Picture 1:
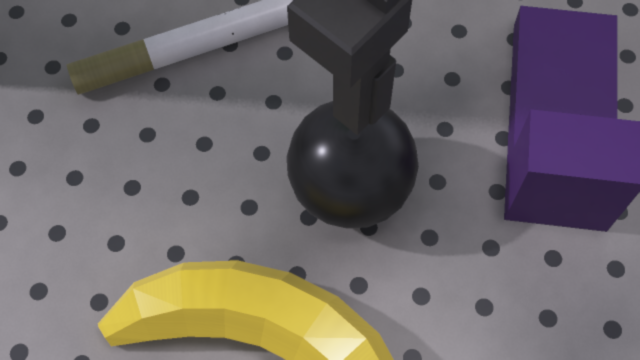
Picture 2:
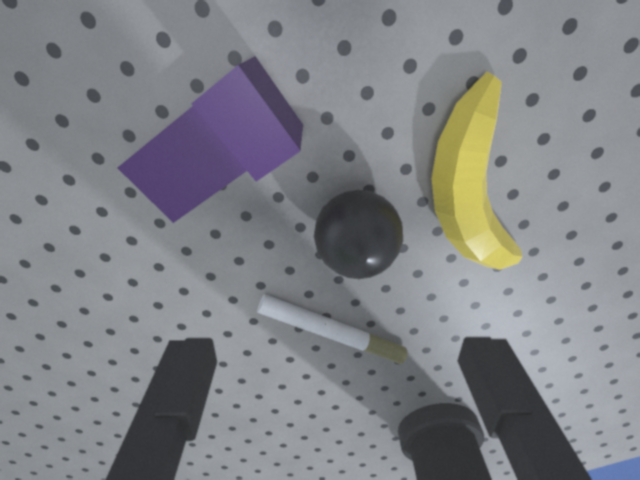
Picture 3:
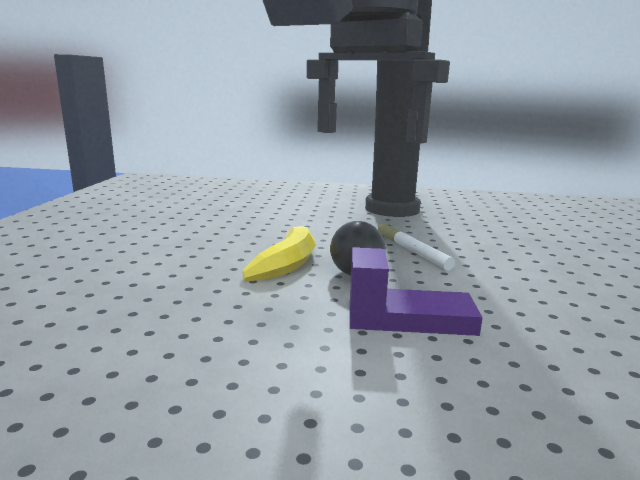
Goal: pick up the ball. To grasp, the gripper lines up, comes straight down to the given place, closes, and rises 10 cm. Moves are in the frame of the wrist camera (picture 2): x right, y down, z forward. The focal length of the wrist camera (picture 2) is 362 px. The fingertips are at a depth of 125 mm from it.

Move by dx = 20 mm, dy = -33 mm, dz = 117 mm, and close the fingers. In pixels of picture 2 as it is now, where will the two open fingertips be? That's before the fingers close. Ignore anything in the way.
(296, 247) and (422, 247)

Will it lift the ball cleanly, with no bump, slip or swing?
Yes
